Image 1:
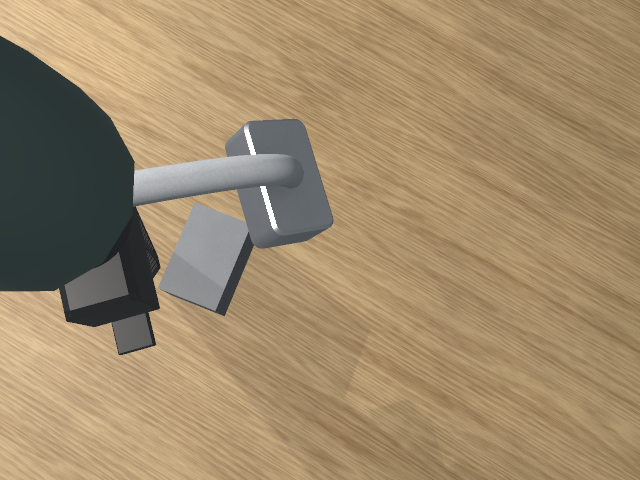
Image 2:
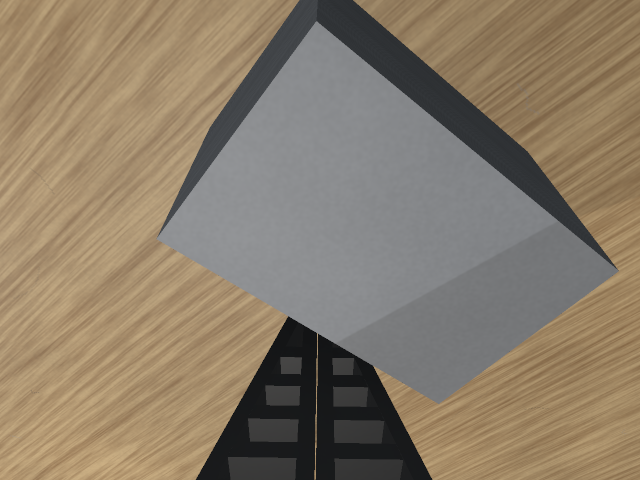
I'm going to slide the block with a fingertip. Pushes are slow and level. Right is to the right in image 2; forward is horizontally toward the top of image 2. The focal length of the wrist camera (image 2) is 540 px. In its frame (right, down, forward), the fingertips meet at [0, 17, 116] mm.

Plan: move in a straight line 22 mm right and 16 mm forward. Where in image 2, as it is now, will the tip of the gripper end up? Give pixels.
[427, 256]

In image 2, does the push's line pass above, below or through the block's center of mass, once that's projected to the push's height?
Below it

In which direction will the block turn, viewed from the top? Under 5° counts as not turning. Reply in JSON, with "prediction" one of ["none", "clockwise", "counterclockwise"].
{"prediction": "counterclockwise"}
